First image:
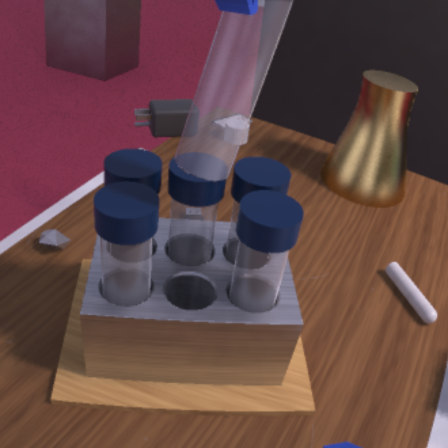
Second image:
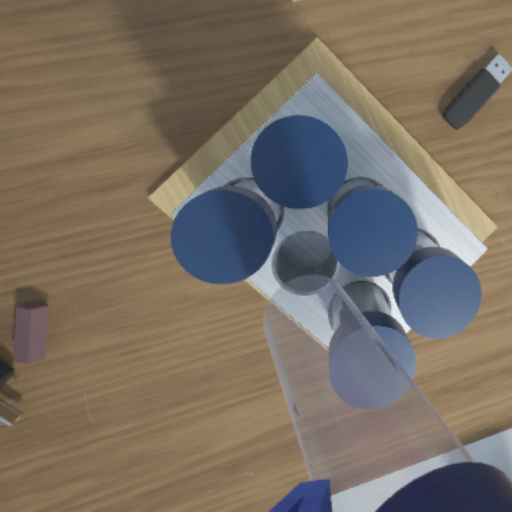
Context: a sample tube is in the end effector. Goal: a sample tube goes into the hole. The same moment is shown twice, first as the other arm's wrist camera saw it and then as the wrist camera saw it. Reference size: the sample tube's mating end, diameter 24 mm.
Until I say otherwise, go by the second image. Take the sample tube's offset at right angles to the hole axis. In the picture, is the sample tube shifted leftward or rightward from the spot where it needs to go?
It's shifted rightward.

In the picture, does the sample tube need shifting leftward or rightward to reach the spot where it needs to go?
It needs shifting leftward.

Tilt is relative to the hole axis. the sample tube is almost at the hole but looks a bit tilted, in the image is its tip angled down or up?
its tip is angled up.

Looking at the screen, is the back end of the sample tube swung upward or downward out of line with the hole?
downward

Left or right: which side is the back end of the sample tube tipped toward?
Right

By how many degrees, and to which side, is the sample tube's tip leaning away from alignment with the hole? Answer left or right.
13 degrees, left

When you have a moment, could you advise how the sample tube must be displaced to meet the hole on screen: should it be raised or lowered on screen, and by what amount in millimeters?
Lowered, 3.1 mm

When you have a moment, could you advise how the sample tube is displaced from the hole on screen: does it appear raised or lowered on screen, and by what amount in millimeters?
Raised, 3.1 mm

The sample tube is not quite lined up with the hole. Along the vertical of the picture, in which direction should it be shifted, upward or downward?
Downward
